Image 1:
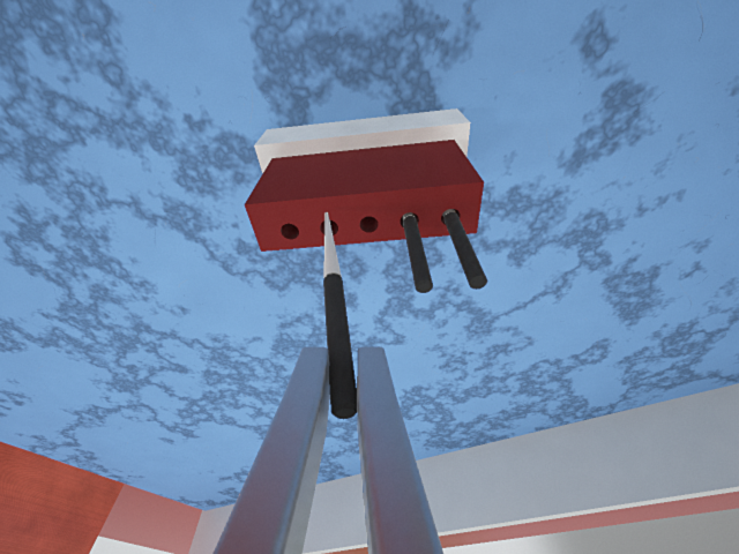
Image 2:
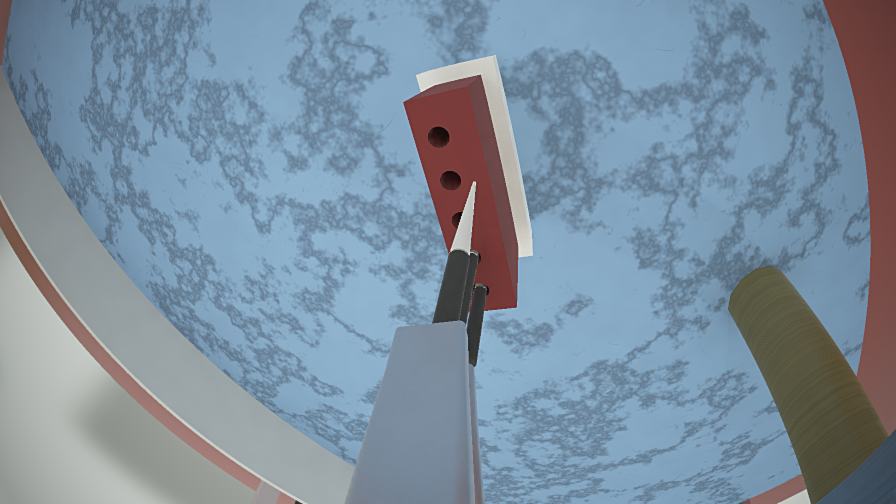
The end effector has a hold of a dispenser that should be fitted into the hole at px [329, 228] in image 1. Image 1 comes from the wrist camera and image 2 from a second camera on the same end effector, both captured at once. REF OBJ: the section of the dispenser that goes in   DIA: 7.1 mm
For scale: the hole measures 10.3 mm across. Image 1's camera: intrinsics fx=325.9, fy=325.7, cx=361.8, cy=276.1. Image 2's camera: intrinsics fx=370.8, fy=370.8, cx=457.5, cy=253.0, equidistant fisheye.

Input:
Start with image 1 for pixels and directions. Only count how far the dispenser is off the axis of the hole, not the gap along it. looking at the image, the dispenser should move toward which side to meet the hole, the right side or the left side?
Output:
the right side

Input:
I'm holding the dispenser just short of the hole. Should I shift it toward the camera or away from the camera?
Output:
I should shift it away from the camera.

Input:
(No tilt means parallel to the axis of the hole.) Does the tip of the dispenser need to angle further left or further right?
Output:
Further right

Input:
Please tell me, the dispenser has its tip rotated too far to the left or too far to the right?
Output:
Too far to the left.

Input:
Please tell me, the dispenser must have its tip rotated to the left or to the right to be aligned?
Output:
To the right.
